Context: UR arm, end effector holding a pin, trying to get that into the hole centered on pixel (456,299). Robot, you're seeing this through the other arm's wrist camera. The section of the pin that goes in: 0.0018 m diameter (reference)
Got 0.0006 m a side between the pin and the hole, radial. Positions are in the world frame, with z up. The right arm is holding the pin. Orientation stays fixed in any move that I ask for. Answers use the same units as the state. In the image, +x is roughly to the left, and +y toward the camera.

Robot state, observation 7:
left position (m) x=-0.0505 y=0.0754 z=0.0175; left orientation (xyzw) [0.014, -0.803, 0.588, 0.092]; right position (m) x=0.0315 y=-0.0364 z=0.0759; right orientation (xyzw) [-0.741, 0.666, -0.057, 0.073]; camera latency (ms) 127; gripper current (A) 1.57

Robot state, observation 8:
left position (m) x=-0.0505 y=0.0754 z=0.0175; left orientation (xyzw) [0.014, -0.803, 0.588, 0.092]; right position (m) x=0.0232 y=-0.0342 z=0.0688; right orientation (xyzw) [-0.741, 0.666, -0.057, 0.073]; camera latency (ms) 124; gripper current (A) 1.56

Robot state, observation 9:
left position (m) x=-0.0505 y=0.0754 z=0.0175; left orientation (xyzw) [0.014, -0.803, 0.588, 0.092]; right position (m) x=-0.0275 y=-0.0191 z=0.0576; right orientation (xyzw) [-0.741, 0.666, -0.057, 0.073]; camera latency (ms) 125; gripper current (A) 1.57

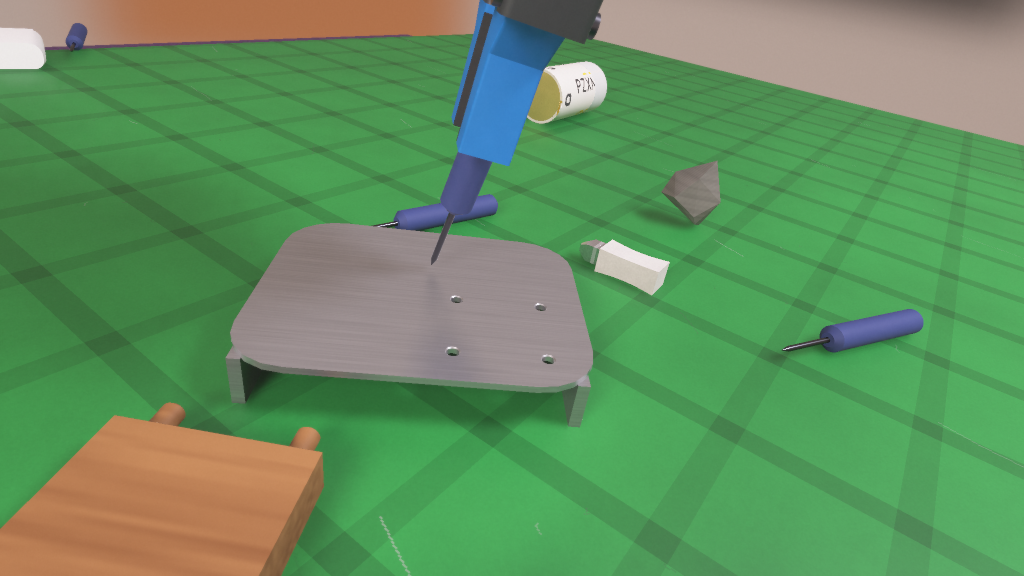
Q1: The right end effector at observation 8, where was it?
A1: x=0.0232 y=-0.0342 z=0.0688
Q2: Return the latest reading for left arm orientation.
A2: [0.014, -0.803, 0.588, 0.092]
